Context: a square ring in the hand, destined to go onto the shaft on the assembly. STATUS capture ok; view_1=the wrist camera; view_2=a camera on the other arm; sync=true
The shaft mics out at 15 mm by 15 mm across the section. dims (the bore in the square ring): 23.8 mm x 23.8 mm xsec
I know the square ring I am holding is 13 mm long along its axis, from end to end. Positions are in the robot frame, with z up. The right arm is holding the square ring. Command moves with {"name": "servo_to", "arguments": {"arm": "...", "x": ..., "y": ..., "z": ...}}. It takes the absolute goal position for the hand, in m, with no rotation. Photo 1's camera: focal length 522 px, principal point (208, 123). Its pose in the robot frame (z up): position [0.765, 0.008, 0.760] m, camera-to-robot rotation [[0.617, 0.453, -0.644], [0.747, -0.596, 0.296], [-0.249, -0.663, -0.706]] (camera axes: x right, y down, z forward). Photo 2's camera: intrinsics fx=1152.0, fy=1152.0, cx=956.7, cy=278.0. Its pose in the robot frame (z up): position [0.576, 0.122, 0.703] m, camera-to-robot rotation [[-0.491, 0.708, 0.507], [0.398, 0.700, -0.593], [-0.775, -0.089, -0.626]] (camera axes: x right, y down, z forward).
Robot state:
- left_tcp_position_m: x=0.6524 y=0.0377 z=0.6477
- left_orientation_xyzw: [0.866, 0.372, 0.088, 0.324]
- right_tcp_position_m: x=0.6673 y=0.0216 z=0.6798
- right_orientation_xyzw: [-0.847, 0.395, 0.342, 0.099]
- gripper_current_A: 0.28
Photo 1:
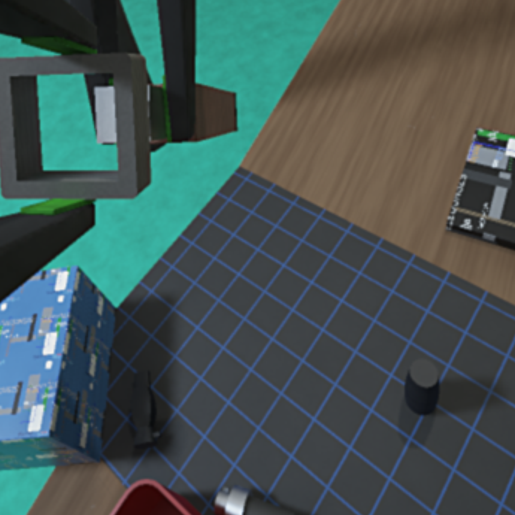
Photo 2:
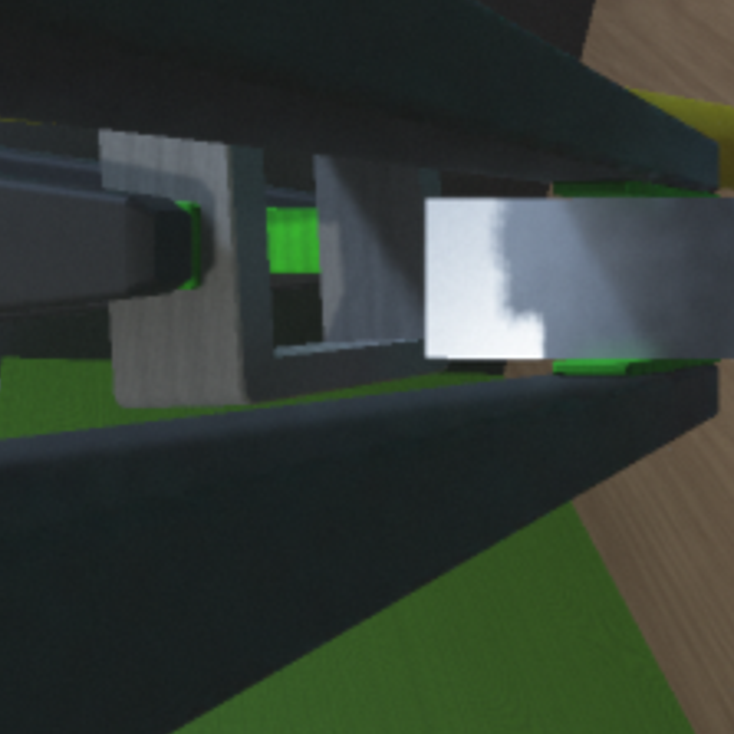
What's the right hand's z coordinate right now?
0.6798
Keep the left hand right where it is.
{"name": "servo_to", "arguments": {"arm": "left", "x": 0.6524, "y": 0.0377, "z": 0.6477}}
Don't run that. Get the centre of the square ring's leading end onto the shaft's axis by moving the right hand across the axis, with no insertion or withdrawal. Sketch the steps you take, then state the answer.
Now at x=0.6673 y=0.0216 z=0.6798
Move by x=0.0025 y=0.0043 z=0.0008
x: 0.6673 + 0.0025 = 0.6698
y: 0.0216 + 0.0043 = 0.0259
z: 0.6798 + 0.0008 = 0.6806
So: {"name": "servo_to", "arguments": {"arm": "right", "x": 0.6698, "y": 0.0259, "z": 0.6806}}
